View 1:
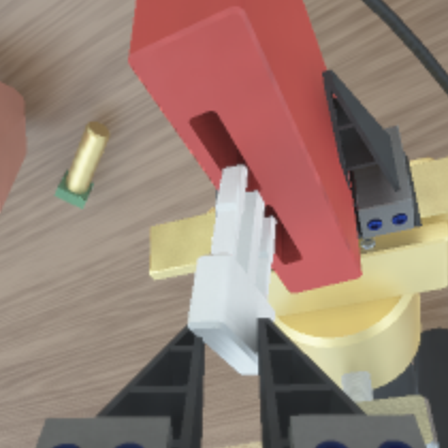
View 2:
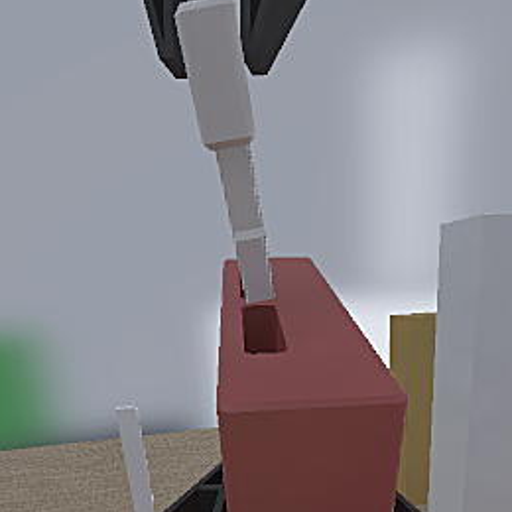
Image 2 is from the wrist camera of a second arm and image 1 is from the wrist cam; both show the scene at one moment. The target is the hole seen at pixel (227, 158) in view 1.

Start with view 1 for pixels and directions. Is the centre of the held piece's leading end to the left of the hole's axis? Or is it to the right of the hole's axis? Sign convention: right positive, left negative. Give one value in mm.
+5
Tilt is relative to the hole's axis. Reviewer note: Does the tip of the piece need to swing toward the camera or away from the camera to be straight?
The tip needs to swing 5° away from the camera.
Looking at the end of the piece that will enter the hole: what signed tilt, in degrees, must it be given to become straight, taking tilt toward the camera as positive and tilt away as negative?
-5°
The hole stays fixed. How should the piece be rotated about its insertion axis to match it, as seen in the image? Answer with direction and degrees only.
counterclockwise 2 degrees
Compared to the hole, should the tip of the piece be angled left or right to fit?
Left.
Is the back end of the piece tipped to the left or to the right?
left
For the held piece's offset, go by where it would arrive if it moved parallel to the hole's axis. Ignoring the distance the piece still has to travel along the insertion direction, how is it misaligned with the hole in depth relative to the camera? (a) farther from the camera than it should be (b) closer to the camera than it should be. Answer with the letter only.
a
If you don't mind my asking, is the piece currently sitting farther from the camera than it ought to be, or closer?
farther
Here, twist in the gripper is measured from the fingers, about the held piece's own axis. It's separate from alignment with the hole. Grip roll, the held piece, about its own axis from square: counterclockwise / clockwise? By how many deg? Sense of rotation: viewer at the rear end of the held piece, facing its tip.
Counterclockwise, 23 deg
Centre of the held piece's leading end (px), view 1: [251, 197]
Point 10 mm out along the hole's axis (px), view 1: [227, 192]
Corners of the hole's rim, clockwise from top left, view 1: [186, 119], [214, 108], [263, 190], [238, 198]
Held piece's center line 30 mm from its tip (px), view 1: [236, 311]
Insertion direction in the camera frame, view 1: [0.00, -0.89, 0.45]
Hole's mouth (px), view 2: [254, 283]
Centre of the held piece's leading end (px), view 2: [259, 283]
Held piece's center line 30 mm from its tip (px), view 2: [224, 94]
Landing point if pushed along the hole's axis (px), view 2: [260, 296]
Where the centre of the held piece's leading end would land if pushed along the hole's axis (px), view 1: [251, 189]
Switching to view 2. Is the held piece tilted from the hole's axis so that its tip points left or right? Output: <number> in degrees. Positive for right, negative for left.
+8
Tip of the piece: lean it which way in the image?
Left
